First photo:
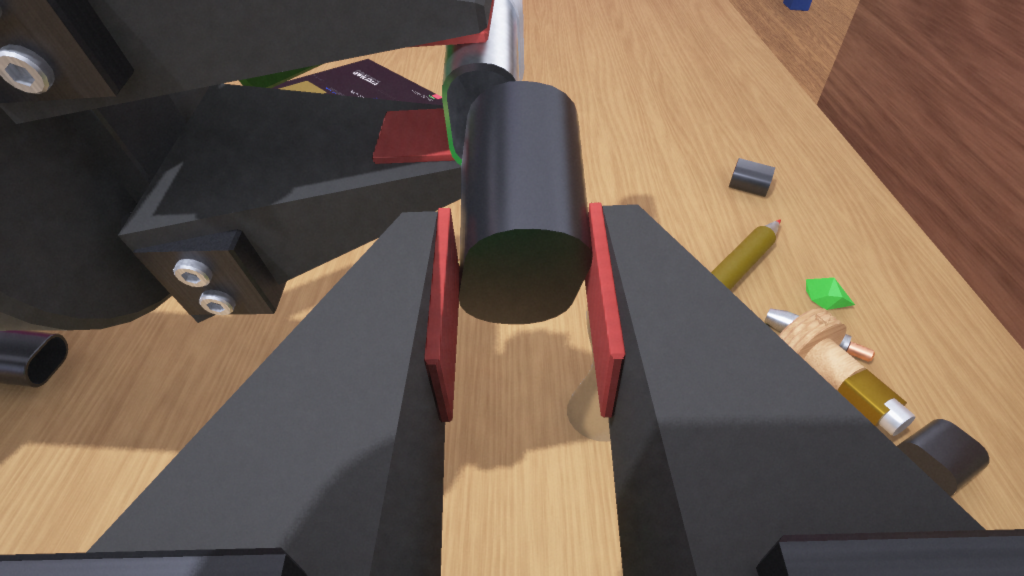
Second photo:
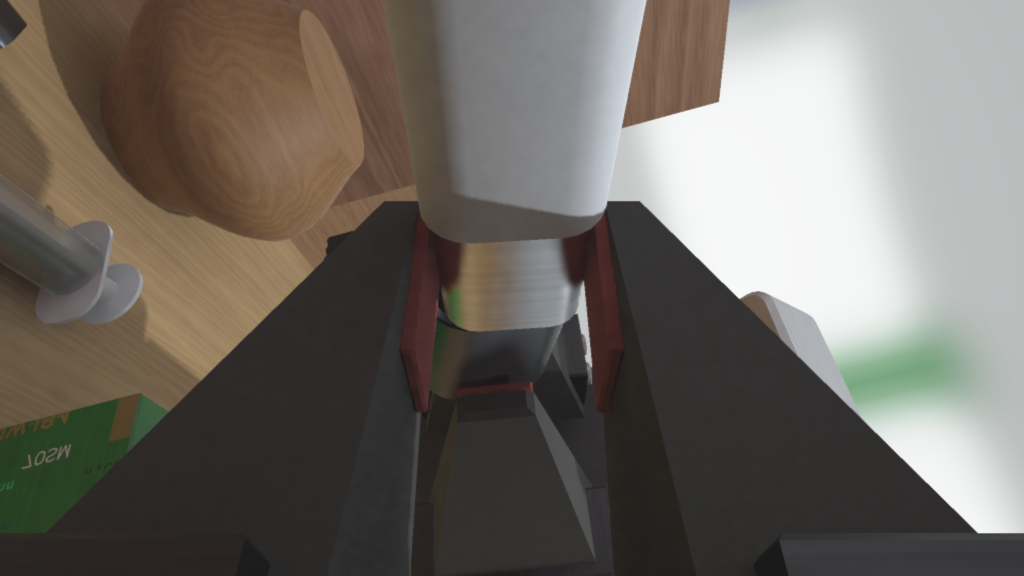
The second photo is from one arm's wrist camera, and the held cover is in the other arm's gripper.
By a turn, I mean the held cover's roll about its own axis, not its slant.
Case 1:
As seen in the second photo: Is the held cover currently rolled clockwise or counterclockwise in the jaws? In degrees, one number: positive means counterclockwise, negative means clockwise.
+10

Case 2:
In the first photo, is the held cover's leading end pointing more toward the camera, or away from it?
Away
